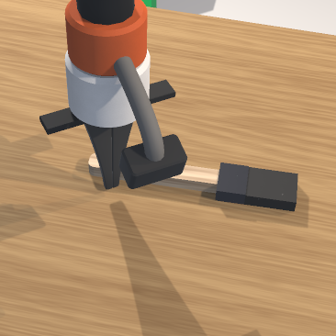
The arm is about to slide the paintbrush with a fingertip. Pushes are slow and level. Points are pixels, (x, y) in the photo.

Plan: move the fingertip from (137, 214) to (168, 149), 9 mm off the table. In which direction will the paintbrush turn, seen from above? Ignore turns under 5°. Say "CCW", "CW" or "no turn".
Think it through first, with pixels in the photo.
In the photo, it goes mostly up.
The center of mass is at (208, 180).
The push's line passes left of the center of mass.
Pushing up, left of the center of mass, turns it clockwise.
Answer: CW
